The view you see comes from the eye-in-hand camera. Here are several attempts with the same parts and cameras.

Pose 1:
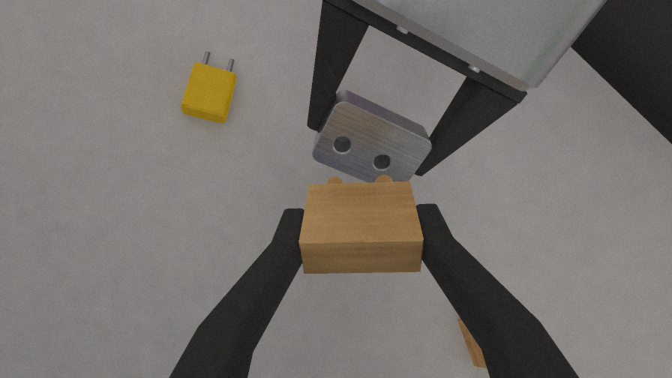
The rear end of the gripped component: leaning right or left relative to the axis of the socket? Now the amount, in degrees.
0°
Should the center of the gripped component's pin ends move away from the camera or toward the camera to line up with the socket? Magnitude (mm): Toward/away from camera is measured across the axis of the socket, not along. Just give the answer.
3.4 mm toward
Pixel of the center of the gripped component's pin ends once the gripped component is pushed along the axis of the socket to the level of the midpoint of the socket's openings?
(358, 160)

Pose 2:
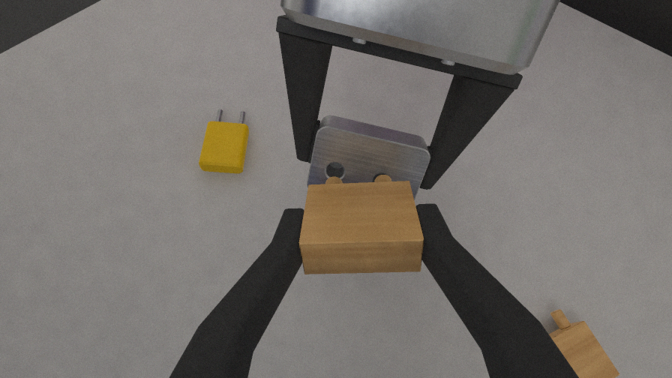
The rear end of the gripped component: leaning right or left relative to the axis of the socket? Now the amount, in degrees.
3° right
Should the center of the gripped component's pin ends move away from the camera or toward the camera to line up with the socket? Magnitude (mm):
0.1 mm toward
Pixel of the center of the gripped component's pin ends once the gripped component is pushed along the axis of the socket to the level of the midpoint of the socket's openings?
(358, 177)
